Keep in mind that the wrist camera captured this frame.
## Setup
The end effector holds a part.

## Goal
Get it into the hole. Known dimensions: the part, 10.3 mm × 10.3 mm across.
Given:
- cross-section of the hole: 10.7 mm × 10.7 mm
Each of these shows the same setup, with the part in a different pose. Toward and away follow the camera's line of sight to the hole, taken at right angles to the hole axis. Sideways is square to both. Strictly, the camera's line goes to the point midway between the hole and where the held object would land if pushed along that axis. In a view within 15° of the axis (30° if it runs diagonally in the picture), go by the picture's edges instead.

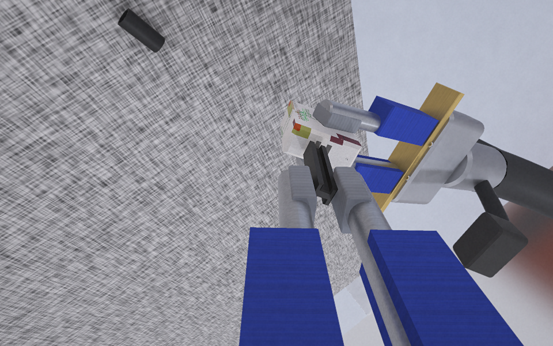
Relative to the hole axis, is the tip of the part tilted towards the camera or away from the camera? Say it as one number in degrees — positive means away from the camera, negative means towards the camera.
+1

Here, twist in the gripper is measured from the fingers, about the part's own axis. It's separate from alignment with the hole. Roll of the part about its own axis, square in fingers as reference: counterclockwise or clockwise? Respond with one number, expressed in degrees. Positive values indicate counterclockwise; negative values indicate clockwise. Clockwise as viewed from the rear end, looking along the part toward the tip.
-20

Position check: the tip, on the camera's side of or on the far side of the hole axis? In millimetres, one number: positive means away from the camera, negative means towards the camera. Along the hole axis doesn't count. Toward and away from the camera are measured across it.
-3.1

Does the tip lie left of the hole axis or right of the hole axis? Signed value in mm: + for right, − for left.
-3.9
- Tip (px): (314, 150)
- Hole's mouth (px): (320, 150)
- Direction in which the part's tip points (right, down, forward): [0.03, -0.49, 0.87]

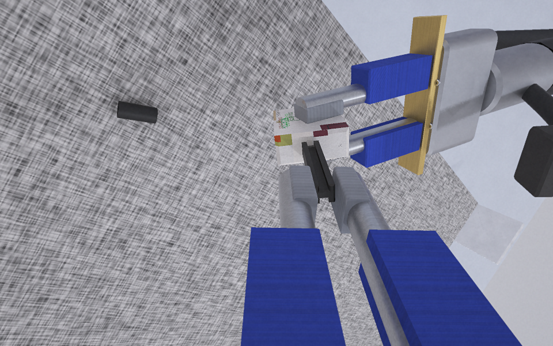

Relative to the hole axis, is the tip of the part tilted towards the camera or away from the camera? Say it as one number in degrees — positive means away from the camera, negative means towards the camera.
0

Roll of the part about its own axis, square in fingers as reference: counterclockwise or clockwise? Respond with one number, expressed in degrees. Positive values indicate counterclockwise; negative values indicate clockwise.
+9

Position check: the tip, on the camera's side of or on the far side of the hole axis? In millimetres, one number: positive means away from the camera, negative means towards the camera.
0.0

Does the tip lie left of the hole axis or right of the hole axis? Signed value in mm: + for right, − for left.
0.0
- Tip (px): (310, 149)
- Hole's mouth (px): (310, 149)
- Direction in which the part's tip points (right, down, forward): [-0.02, -0.49, 0.87]

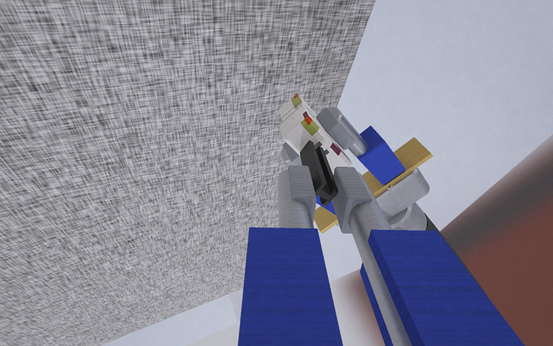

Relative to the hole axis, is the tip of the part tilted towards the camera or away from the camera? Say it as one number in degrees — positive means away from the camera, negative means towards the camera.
+2

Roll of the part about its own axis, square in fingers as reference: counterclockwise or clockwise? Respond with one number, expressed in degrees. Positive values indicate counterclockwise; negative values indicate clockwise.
-30

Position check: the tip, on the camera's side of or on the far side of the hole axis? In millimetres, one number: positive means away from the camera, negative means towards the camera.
-3.6

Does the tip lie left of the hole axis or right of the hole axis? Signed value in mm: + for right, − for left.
-3.3
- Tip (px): (310, 149)
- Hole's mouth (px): (317, 152)
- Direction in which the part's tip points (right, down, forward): [-0.02, -0.49, 0.87]

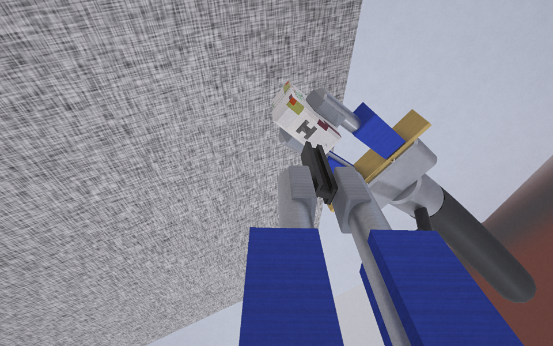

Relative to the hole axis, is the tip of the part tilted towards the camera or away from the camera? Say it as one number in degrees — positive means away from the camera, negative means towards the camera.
0

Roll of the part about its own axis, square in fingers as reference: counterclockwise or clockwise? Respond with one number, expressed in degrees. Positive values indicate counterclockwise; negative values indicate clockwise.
-14

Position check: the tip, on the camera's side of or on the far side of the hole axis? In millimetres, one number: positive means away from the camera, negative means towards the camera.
+4.2
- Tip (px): (310, 149)
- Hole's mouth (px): (306, 129)
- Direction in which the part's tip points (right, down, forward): [-0.02, -0.49, 0.87]
